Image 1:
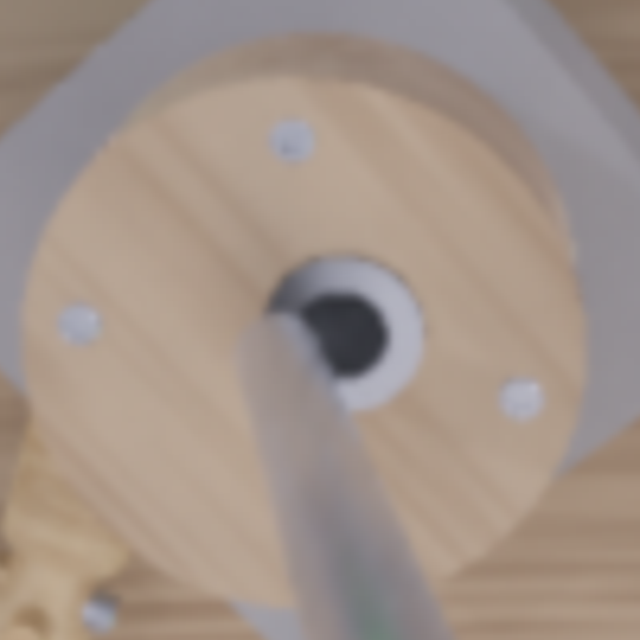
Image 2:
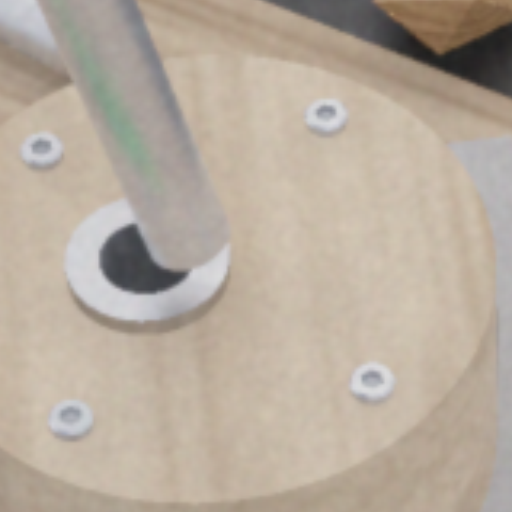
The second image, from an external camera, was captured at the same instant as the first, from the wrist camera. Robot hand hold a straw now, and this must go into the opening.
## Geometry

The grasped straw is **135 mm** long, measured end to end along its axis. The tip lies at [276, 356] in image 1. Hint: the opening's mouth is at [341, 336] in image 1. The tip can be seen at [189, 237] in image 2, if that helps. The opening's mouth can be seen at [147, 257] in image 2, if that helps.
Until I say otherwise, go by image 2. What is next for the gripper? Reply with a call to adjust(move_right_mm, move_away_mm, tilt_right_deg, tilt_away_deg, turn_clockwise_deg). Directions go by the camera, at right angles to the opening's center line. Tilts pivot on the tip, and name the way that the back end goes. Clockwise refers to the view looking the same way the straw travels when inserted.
adjust(-5.4, 4.9, 12, -1, 0)
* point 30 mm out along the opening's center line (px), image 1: [323, 425]
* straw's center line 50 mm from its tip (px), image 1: [318, 472]
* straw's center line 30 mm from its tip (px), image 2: [117, 72]
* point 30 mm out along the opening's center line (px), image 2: [129, 91]
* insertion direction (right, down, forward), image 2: [0.07, 0.64, 0.77]
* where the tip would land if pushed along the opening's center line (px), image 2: [193, 282]
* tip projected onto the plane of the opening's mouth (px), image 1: [283, 332]
